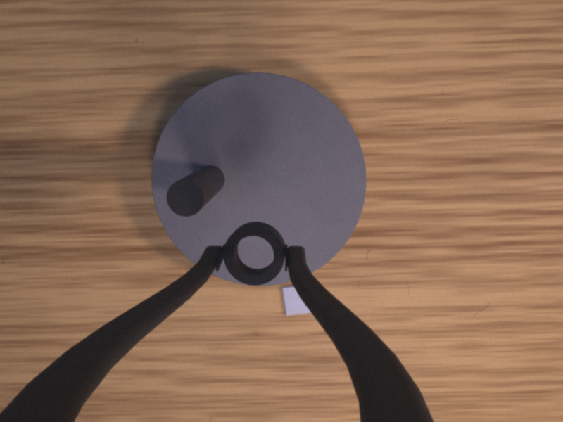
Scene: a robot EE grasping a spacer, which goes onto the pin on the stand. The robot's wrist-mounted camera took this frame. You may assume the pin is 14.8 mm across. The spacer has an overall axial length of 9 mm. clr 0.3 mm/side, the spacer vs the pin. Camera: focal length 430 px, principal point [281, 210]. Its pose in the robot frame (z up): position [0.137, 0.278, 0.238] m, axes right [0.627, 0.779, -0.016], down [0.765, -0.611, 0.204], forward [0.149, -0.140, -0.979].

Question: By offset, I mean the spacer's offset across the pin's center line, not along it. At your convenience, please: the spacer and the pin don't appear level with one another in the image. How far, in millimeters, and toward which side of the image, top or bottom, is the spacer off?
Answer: Toward the bottom, 20.8 mm
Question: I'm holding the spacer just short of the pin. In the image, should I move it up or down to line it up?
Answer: up
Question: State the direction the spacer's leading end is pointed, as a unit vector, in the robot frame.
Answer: [0.08, 0.02, -1.00]
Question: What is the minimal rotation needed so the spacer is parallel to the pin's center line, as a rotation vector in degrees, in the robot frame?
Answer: [-1, 5, 0]
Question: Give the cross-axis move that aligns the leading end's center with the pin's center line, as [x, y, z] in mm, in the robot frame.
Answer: [-33.9, -8.8, 0.0]
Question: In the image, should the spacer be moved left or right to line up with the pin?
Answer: Left
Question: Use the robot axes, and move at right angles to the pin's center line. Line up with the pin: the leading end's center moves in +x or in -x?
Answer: -x
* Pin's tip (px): [185, 198]
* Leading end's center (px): [256, 250]
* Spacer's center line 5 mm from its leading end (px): [255, 253]
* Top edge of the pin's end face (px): [184, 179]
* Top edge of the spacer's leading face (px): [256, 221]
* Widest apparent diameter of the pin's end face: 38 px
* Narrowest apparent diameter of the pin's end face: 36 px
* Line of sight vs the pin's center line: 17°
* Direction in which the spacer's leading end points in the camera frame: [0.08, -0.15, 0.99]
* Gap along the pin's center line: 1.1 mm
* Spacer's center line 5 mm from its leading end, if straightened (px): [255, 253]
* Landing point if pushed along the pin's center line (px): [257, 249]
